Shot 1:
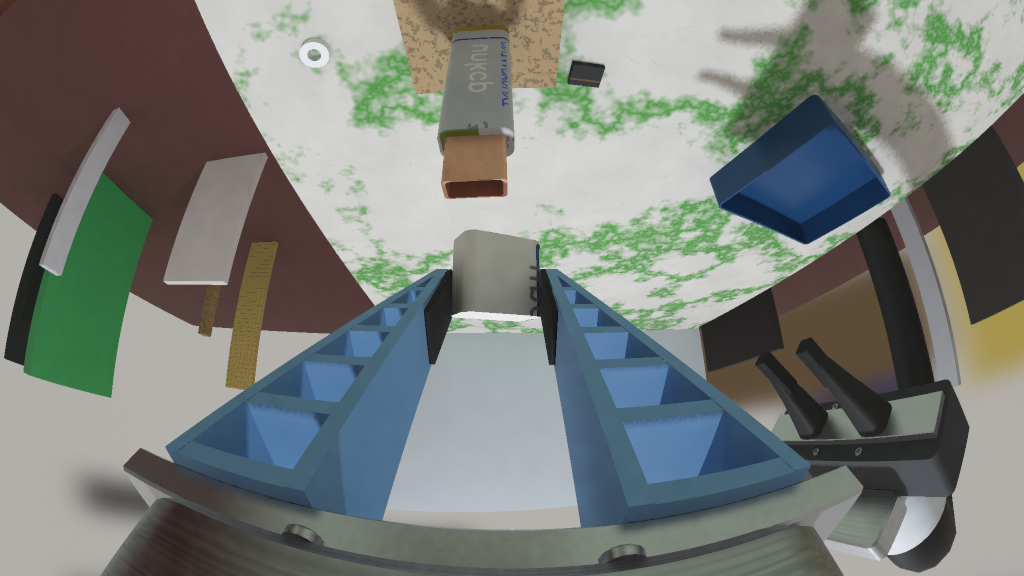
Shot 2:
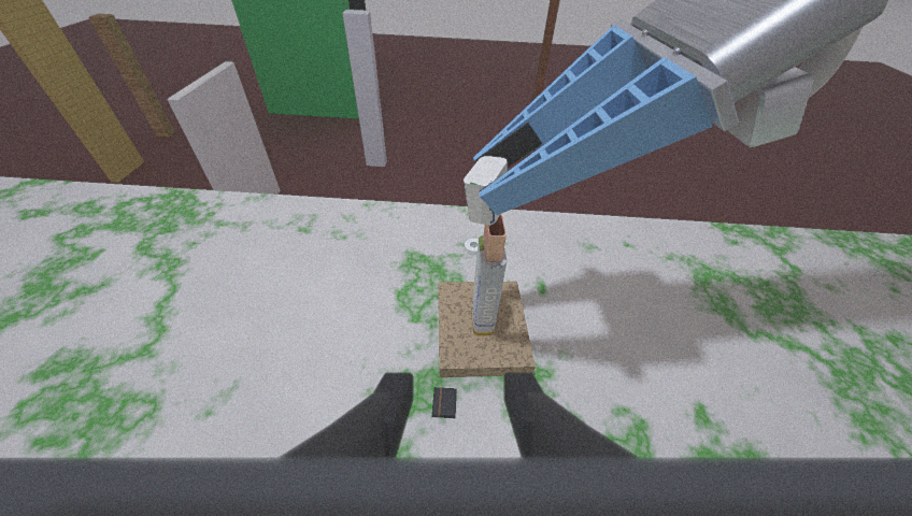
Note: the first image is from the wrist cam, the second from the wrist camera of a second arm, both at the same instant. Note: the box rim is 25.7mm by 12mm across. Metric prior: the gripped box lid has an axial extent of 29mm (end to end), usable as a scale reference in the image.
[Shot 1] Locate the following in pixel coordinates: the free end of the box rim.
(474, 189)
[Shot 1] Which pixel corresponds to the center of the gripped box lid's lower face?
(497, 241)
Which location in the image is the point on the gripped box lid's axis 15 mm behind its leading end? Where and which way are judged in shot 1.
(496, 279)
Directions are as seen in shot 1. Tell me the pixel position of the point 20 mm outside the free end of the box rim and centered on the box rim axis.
(473, 232)
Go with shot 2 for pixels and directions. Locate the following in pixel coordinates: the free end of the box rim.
(495, 224)
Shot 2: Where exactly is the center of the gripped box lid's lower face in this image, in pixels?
(489, 209)
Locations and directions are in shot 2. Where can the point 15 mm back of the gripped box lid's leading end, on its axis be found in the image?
(487, 189)
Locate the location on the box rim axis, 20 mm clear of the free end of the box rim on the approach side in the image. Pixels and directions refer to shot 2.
(498, 201)
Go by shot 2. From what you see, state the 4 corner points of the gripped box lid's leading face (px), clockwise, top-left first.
(485, 193), (510, 197), (493, 226), (466, 221)
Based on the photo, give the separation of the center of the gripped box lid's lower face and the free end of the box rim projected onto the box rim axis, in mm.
20
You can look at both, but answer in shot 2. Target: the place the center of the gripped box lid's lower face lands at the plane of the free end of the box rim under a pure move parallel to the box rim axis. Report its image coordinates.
(486, 232)
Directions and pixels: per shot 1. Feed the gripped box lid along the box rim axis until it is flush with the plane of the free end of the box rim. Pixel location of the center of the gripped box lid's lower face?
(496, 199)
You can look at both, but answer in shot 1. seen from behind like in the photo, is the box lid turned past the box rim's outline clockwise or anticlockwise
clockwise
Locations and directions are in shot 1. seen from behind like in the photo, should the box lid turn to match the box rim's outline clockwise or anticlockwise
anticlockwise
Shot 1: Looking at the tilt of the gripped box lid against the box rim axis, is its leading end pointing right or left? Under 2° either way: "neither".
neither
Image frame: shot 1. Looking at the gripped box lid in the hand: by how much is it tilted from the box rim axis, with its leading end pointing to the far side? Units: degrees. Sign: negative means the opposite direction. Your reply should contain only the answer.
-9
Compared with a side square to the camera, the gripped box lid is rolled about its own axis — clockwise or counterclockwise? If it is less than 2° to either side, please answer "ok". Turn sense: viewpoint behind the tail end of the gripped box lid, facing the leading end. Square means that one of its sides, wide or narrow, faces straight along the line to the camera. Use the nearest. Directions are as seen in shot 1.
clockwise
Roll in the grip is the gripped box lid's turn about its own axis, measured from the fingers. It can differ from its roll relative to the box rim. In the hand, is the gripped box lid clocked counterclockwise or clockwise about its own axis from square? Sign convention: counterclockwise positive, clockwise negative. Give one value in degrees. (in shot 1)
-28
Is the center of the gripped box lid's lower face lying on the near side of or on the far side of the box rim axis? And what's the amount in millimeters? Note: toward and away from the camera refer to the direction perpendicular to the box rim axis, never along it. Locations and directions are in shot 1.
7 mm to the far side
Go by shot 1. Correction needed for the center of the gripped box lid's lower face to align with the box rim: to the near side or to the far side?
near side
